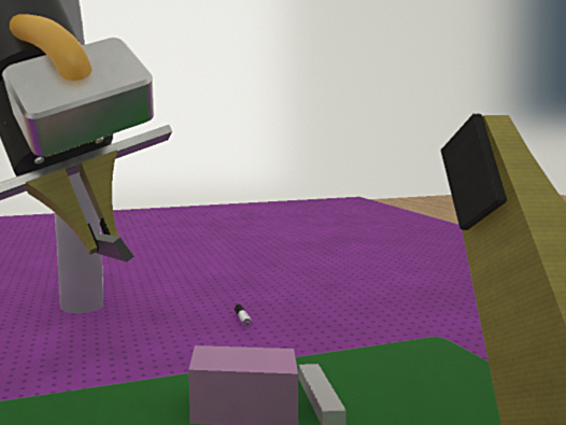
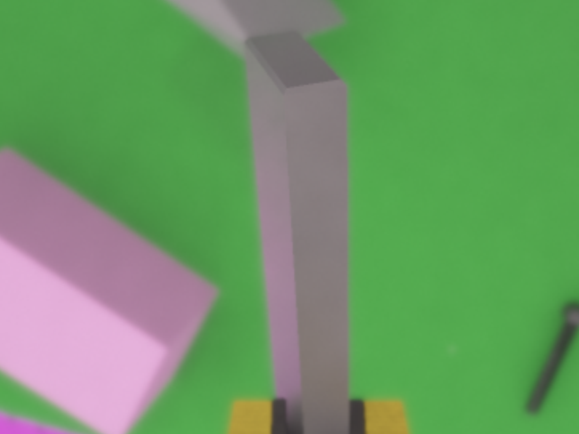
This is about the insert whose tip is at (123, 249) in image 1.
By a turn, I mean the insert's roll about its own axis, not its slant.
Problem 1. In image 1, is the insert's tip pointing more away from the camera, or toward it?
Toward
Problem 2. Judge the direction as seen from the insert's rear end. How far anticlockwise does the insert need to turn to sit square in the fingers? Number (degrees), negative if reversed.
15.8
